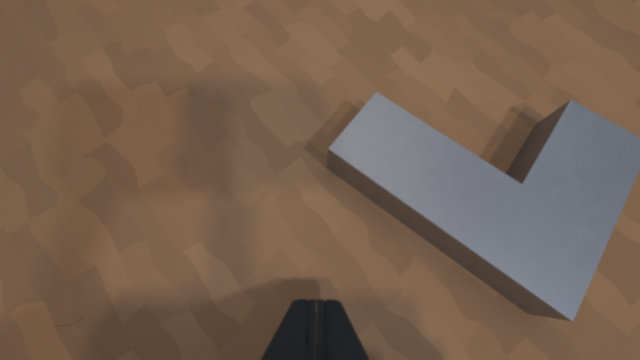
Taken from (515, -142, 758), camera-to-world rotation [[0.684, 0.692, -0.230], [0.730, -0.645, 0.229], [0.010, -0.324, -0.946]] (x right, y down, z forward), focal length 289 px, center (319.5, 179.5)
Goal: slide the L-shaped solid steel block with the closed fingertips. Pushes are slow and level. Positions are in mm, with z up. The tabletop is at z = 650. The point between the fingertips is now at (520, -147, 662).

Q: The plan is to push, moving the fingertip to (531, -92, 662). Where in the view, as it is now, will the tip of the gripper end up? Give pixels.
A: (456, 209)

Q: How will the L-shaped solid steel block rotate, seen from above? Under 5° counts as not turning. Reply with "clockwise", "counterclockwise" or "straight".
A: straight
